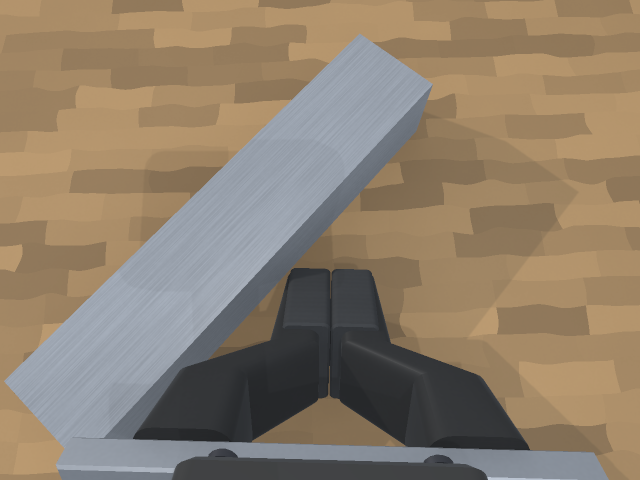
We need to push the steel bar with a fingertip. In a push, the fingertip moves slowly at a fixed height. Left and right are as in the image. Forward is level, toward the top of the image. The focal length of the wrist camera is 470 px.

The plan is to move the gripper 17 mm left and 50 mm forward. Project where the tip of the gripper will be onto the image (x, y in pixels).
(275, 144)

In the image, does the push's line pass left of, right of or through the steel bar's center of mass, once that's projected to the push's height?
Right of it

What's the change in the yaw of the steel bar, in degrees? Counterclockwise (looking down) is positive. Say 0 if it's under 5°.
18
